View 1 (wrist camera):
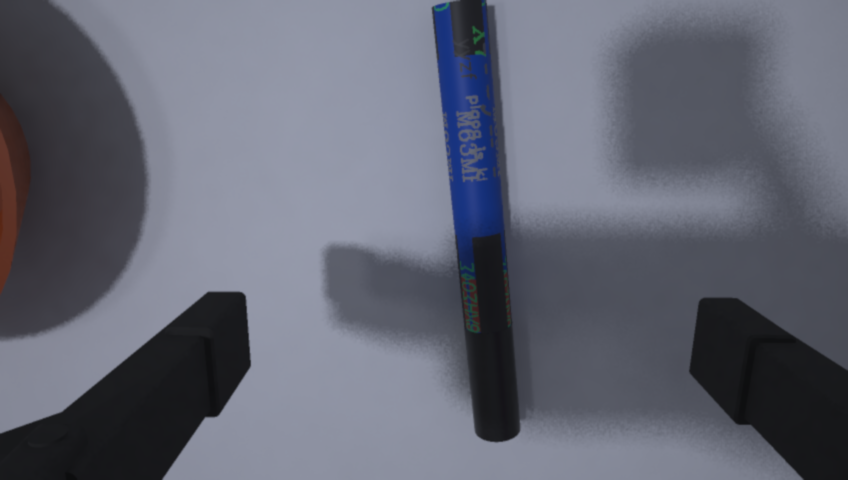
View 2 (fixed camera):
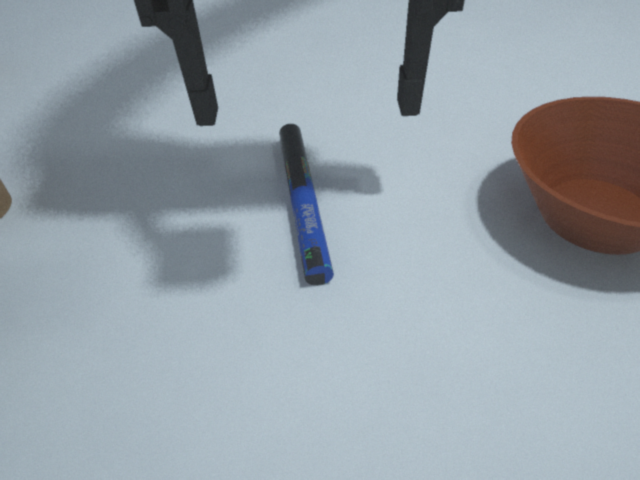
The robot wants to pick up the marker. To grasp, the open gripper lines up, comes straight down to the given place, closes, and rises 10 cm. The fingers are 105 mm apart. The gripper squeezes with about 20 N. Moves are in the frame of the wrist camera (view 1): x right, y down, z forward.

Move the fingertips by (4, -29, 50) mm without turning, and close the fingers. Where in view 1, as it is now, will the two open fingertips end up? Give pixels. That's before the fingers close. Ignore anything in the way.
(307, 215) and (631, 219)

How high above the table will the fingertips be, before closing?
5 mm

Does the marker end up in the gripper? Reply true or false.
true

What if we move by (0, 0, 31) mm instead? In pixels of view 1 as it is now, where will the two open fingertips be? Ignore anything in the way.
(281, 313) and (642, 318)

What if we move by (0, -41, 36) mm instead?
(285, 176) and (636, 180)

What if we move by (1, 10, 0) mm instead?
(255, 371) and (698, 377)

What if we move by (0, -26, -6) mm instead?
(240, 222) and (706, 227)
